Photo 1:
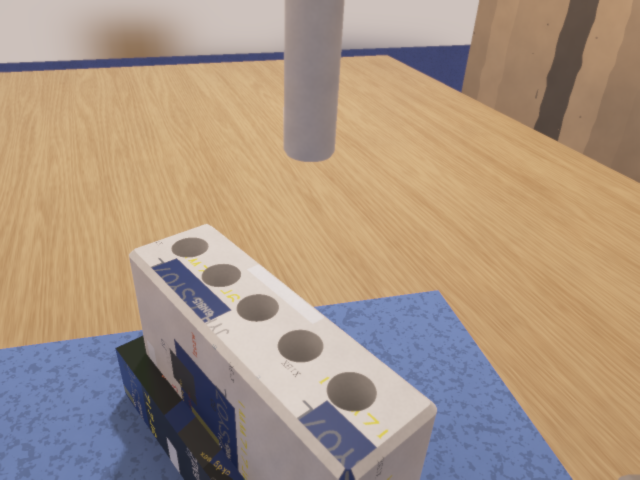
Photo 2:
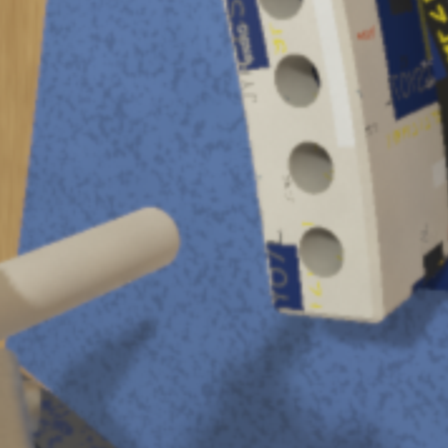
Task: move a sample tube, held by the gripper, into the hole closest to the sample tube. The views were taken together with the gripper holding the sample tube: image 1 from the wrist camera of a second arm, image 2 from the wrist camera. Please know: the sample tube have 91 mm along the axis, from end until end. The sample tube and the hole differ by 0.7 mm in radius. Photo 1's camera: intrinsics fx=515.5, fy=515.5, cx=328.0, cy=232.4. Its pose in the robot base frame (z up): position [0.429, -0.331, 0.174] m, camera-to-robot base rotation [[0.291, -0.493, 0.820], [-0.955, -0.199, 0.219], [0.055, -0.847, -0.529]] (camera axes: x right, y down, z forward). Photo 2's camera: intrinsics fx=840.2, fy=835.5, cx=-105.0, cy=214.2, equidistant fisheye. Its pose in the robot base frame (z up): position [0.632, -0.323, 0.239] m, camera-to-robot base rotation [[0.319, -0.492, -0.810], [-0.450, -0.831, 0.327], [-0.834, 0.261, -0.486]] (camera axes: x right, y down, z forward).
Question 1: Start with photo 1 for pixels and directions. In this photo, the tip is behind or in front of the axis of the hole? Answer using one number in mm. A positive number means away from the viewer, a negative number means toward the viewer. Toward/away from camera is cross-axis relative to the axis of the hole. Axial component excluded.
+0.7
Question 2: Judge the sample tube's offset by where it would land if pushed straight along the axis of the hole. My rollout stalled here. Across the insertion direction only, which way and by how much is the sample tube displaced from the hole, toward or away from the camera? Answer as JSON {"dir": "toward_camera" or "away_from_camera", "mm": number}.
{"dir": "away_from_camera", "mm": 0.7}
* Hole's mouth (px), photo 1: [300, 345]
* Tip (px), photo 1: [309, 152]
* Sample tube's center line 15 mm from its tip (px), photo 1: [311, 82]
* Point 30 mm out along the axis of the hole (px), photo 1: [303, 254]
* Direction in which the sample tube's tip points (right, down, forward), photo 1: [-0.05, 0.85, 0.53]
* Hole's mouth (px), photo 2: [310, 168]
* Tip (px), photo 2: [158, 235]
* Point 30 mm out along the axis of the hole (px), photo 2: [237, 201]
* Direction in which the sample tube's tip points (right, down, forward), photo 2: [0.83, -0.26, 0.49]
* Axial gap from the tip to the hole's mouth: 56.1 mm
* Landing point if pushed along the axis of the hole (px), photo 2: [312, 166]
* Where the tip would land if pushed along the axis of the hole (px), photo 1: [301, 343]
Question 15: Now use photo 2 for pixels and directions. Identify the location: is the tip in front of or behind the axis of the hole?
In front
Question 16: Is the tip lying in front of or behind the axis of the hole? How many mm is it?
In front, 0.7 mm
